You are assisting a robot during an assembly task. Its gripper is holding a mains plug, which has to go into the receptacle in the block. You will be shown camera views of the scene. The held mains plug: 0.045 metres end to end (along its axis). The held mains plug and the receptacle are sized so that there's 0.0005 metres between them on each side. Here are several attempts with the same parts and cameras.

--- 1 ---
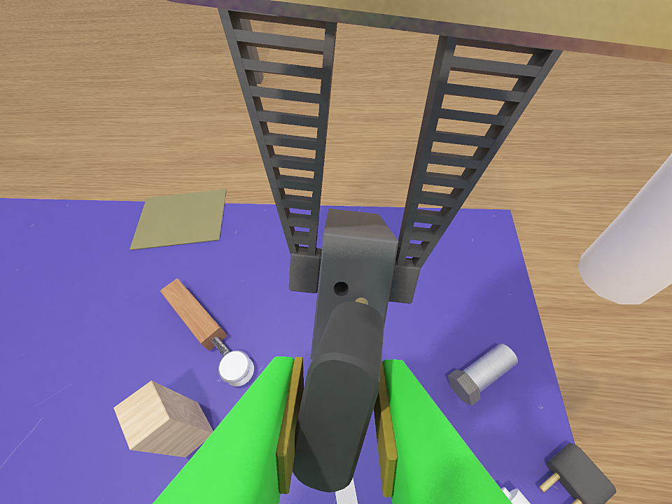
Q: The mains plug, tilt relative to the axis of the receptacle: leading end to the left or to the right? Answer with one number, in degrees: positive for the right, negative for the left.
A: 10
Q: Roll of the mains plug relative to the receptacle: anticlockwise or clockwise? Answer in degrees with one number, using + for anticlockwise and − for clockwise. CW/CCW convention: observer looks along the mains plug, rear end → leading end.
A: -5
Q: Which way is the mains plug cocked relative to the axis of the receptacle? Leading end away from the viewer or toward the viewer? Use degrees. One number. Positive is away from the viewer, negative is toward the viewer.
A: 0
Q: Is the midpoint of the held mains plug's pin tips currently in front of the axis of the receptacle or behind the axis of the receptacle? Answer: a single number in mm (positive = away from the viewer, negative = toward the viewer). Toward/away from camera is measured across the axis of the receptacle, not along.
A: 3.8
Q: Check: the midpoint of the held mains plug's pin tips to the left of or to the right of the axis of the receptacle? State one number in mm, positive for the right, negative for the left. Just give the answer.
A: 5.9
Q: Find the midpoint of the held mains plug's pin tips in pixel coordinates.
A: [355, 327]
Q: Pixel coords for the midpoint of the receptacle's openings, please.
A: [338, 314]

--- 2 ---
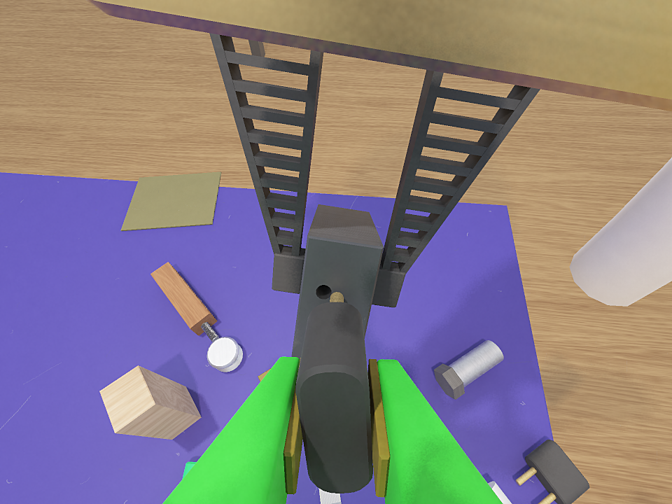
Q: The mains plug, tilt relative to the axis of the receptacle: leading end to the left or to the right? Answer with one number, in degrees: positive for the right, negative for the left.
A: 0
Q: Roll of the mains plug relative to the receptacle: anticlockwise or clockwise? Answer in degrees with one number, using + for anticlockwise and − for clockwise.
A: 13
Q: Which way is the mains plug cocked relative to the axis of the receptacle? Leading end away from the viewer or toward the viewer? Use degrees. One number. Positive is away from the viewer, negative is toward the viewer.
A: -3
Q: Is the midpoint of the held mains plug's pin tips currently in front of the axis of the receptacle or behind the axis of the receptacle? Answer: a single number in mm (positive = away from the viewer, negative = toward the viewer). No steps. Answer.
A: 0.7
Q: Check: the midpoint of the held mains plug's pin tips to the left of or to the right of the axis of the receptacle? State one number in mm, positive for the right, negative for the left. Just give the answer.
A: 6.7
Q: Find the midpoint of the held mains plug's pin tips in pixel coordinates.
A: [338, 321]
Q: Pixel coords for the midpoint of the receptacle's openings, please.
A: [319, 317]
